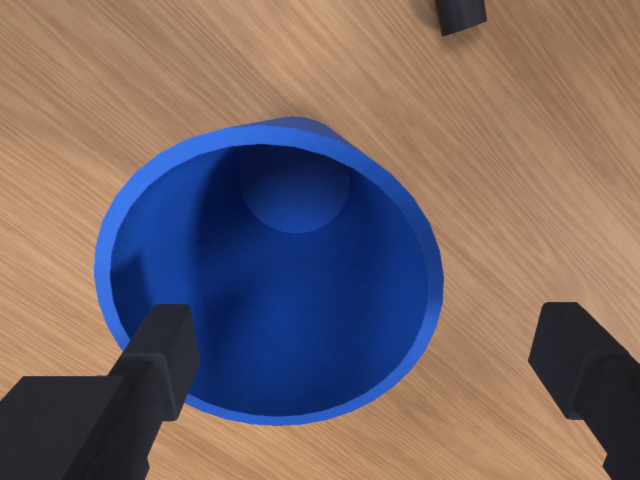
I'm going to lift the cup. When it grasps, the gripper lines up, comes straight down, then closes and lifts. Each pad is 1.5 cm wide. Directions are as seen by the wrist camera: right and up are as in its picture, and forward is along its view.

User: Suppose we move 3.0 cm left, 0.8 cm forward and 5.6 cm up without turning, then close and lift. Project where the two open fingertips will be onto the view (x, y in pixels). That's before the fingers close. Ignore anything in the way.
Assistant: (91, 115) and (402, 112)

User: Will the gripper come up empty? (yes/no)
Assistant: yes

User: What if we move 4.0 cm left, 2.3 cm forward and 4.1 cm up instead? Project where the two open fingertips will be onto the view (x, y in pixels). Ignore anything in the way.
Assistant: (86, 182) and (358, 180)

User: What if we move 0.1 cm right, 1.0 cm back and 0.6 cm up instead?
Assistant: (187, 315) and (561, 313)

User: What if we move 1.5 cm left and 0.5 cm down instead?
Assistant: (133, 357) and (471, 355)

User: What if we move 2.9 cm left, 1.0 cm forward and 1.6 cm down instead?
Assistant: (99, 384) and (404, 382)
